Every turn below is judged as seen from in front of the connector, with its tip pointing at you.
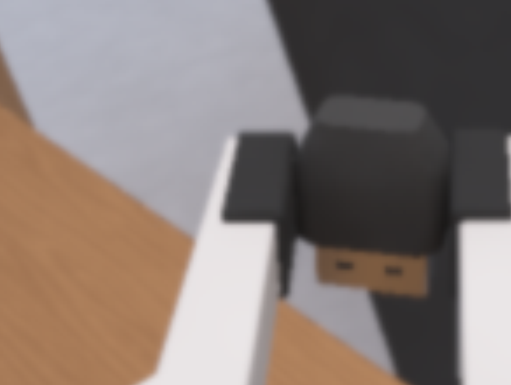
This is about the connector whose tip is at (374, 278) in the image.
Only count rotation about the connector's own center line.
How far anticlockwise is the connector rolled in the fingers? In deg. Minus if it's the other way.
9.6
